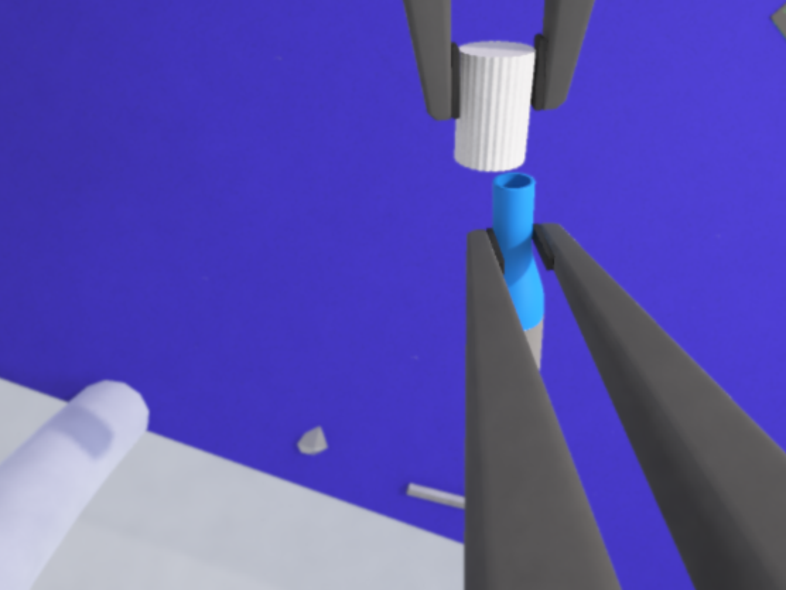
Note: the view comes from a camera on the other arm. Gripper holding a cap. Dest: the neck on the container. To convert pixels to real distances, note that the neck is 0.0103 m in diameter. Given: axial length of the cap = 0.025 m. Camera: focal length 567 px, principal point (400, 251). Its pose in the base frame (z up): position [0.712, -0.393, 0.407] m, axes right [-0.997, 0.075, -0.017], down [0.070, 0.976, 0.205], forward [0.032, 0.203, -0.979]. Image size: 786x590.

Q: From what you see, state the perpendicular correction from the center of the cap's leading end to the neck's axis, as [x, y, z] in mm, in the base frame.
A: [-6.5, -0.9, -2.3]
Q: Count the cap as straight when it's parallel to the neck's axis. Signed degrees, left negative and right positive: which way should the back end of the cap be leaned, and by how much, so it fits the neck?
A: -3°
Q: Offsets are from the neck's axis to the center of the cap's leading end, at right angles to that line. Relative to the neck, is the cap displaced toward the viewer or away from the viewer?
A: Toward the viewer
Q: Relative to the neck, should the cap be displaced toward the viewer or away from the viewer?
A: Away from the viewer
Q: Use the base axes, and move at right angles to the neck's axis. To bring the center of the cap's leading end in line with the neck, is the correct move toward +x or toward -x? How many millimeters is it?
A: -x, 6.5 mm
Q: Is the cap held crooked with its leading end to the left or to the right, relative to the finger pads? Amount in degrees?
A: left, 4 degrees
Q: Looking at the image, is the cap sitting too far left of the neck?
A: Yes
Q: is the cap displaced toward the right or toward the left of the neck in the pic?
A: toward the left
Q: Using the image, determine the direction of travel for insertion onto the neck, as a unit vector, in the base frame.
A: [0.00, 0.94, -0.35]
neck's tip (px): (513, 180)
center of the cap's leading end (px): (488, 157)
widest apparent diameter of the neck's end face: 42 px
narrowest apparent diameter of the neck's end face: 18 px
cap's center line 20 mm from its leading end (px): (495, 71)
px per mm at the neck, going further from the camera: 1.7
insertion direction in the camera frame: [0.08, 0.85, 0.53]
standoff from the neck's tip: 7.8 mm
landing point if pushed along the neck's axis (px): (488, 187)
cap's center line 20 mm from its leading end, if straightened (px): (489, 72)
